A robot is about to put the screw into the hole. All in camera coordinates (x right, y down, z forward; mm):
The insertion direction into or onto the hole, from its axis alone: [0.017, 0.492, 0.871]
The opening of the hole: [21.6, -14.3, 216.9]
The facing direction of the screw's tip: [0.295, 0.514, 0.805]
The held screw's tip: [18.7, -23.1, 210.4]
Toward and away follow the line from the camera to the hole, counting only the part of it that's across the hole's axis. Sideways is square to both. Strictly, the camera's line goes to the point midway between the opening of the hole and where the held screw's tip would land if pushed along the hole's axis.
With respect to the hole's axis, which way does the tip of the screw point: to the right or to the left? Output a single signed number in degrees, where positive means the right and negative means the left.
16

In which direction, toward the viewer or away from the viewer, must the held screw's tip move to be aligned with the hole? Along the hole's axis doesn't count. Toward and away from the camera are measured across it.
Toward

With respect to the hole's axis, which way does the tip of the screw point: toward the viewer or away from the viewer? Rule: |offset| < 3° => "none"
none

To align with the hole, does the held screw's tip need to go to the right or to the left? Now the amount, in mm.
Right, 3.3 mm
